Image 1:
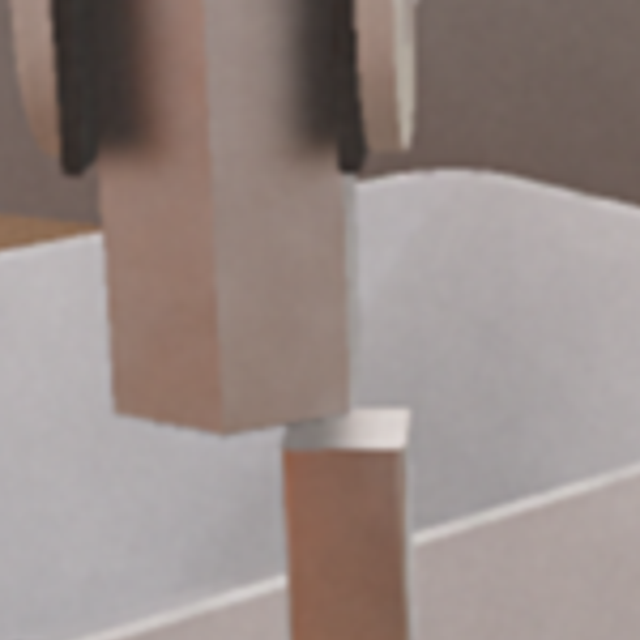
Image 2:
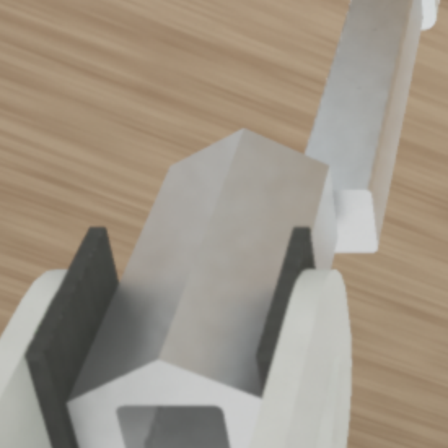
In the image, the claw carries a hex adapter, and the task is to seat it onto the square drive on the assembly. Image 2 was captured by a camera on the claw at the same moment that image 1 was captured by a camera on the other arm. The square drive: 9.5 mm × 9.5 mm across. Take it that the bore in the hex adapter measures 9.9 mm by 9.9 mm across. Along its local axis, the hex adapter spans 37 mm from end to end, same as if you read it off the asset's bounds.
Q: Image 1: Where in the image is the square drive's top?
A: [345, 429]

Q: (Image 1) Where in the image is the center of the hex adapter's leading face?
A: [240, 395]

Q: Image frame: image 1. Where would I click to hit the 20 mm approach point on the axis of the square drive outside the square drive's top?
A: [336, 179]

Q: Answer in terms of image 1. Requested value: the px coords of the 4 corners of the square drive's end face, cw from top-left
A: [290, 411], [409, 409], [403, 447], [279, 449]

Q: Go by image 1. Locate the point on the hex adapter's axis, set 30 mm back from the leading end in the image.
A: [224, 21]

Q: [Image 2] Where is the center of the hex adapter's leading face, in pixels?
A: [256, 200]

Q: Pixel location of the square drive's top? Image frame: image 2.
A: [335, 222]

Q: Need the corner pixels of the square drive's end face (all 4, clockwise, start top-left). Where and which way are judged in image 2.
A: [290, 190], [370, 189], [378, 252], [300, 253]

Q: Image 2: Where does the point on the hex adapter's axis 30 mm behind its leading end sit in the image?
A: [195, 387]

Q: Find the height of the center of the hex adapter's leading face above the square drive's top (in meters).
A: 0.0015 m

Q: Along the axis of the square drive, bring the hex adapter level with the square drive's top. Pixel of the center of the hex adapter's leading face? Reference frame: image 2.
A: [258, 193]

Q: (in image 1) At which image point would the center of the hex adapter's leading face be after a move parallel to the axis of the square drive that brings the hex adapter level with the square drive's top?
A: [241, 413]

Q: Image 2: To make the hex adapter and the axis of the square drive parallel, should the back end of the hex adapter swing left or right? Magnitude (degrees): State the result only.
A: 0°

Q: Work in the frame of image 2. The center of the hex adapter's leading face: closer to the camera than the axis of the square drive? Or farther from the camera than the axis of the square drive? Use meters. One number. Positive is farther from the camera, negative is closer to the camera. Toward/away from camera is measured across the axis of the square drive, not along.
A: -0.0013

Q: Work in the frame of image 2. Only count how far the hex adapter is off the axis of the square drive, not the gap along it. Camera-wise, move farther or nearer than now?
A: Farther
